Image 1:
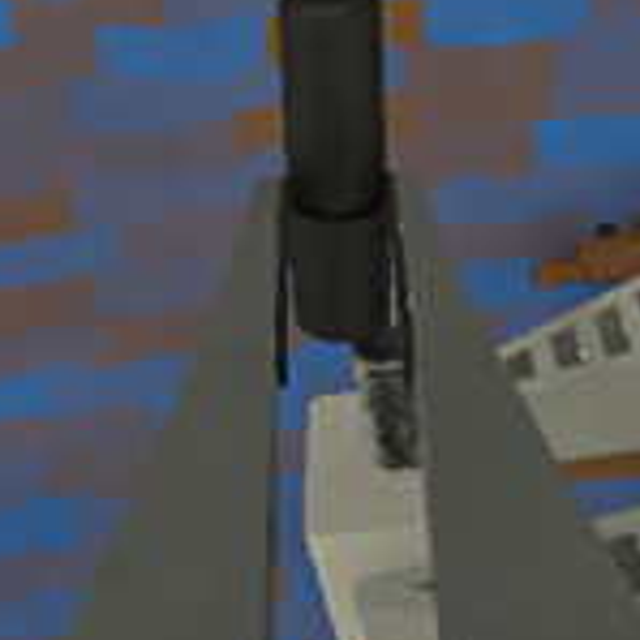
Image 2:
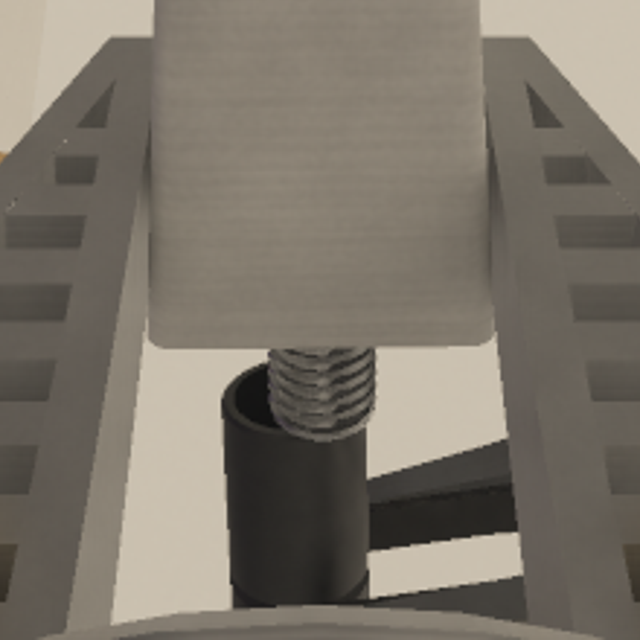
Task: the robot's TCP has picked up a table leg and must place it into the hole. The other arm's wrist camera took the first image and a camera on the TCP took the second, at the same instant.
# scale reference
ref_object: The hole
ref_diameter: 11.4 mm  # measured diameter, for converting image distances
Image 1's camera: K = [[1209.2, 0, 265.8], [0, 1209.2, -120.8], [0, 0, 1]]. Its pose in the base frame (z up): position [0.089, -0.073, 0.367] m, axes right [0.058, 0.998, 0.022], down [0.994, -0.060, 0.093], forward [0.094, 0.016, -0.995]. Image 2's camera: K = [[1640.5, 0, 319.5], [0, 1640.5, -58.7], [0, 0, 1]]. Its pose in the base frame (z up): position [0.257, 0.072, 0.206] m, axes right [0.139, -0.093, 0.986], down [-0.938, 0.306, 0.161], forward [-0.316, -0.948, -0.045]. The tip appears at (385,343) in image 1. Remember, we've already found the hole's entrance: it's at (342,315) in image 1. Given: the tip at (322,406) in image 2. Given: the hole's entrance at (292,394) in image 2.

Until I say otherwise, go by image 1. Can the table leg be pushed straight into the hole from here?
Not yet. Swing the table leg's tail end 7° to the left, pivoting on its tip. Move the table leg 6 mm to the left and 3 mm further from the camera. Then guide it straight in.
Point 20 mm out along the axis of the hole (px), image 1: (347,435)
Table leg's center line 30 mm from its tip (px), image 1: (416,523)
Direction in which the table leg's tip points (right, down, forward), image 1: [-0.17, -0.96, -0.23]
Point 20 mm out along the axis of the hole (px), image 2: (285,205)
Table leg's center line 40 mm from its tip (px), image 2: (317,18)
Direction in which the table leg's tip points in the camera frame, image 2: [0.01, 0.91, 0.42]
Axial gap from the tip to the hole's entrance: 3 mm
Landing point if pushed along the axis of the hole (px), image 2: (323,429)
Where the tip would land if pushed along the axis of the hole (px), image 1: (384,327)
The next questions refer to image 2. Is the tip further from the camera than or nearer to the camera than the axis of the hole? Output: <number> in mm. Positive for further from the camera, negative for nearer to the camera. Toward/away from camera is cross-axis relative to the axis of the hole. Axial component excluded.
-6
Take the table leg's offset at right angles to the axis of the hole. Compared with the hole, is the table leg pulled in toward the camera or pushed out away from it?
Pulled in
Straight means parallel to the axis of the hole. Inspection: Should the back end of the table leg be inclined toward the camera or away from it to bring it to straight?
The back end should be inclined 7° away from the camera.
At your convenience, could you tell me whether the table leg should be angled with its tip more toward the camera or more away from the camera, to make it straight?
Toward
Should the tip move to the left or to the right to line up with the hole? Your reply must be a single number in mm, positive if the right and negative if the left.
-3
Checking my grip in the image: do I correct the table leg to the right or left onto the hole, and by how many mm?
Left, 3 mm
